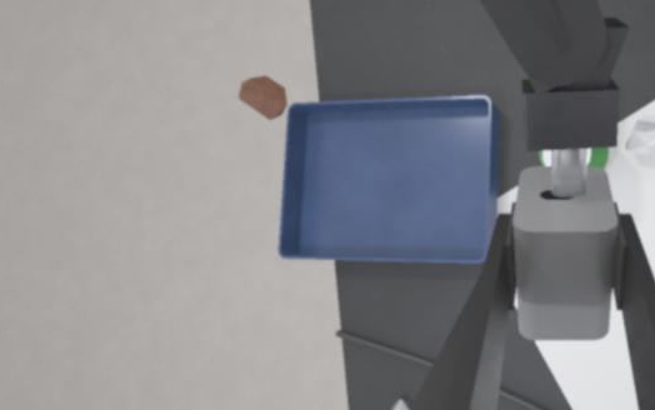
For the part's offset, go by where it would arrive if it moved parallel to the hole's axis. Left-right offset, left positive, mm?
-3.9 mm
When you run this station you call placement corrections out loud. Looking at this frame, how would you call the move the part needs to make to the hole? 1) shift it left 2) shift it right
1
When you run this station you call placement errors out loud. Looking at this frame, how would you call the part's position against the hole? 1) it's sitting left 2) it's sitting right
2
